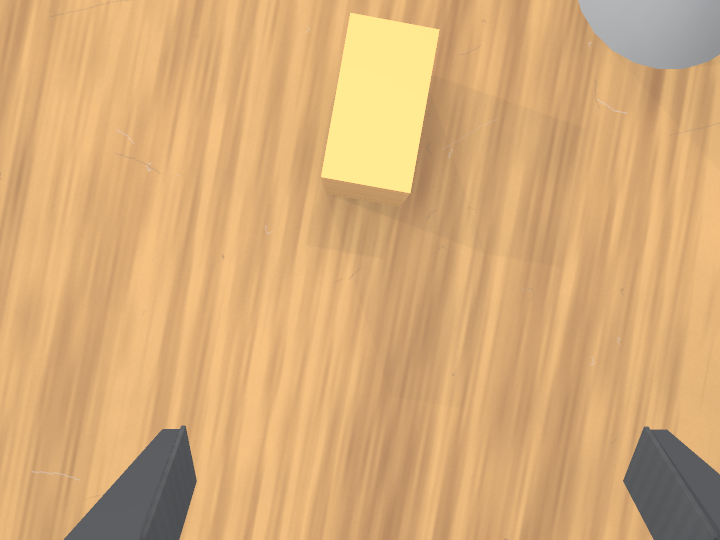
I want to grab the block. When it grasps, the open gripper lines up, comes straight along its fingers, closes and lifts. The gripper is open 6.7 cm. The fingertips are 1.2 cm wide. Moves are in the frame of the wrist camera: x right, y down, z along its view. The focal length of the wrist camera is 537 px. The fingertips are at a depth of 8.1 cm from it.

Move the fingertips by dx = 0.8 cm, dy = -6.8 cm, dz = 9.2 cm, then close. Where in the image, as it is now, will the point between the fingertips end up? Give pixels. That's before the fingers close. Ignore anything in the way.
[409, 146]

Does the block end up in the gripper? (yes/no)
yes

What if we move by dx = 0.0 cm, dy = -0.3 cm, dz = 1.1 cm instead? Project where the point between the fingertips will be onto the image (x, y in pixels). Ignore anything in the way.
[407, 417]

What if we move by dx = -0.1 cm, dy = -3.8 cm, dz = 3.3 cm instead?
[391, 220]

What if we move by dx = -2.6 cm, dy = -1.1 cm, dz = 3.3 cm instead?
[275, 348]
